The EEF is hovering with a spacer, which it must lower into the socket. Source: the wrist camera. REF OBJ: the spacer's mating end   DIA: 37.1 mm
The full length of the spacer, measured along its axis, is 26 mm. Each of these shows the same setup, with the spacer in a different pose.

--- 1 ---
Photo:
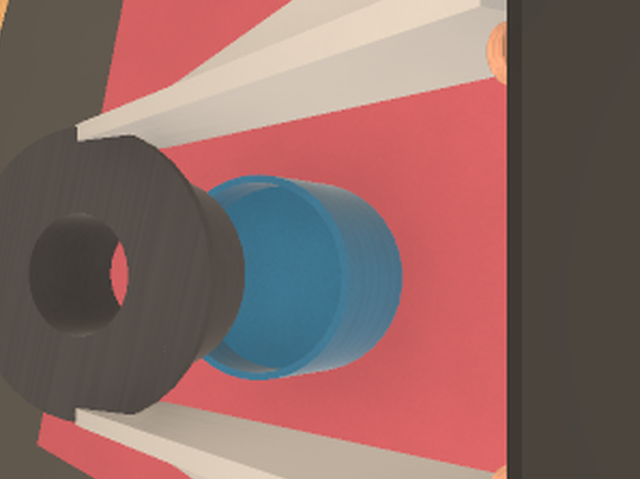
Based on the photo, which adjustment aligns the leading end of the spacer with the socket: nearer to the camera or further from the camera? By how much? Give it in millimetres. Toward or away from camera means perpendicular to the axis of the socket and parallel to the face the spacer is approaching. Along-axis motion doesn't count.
Nearer, 7.4 mm
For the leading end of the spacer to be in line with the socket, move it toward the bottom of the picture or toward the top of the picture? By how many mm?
Down, 0.8 mm
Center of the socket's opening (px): (250, 277)
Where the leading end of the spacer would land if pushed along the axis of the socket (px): (219, 273)
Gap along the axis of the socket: 21.8 mm

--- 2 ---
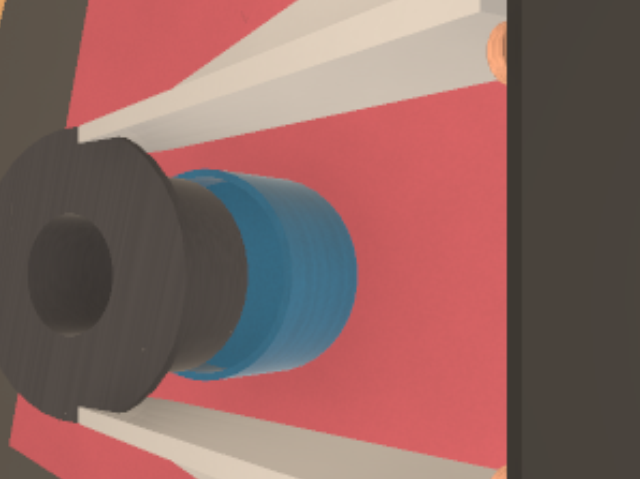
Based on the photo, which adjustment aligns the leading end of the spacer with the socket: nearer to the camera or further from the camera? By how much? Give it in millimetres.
0.0 mm
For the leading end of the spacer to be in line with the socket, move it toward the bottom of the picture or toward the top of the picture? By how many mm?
0.0 mm
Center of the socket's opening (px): (197, 274)
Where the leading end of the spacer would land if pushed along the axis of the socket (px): (197, 274)
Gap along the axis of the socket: 10.2 mm

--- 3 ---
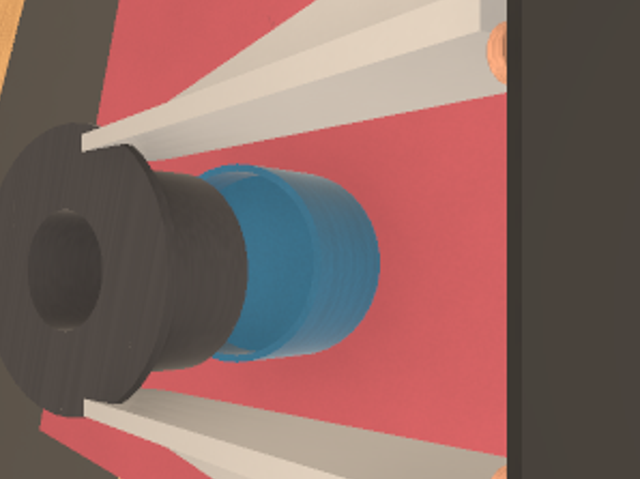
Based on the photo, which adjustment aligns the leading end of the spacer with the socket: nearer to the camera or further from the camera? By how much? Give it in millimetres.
Further, 3.8 mm
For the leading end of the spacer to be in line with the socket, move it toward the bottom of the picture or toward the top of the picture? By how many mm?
Up, 1.7 mm
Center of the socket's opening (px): (229, 263)
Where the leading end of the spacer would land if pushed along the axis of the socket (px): (245, 271)
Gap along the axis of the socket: 24.7 mm

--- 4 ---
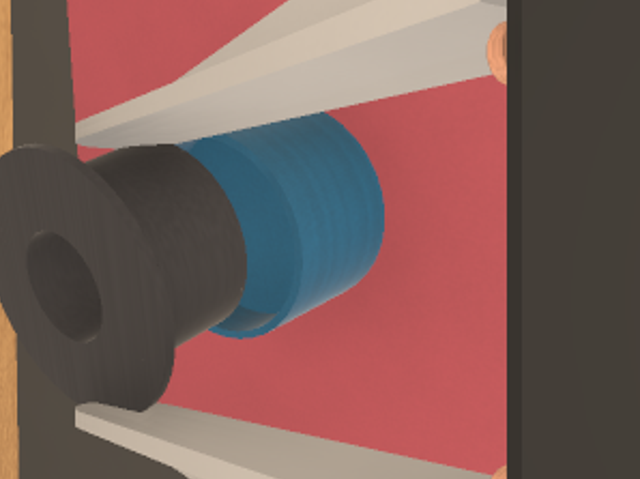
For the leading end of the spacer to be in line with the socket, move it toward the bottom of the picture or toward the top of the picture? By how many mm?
Down, 3.3 mm
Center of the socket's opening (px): (211, 236)
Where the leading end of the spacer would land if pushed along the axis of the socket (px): (204, 220)
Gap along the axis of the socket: 9.4 mm
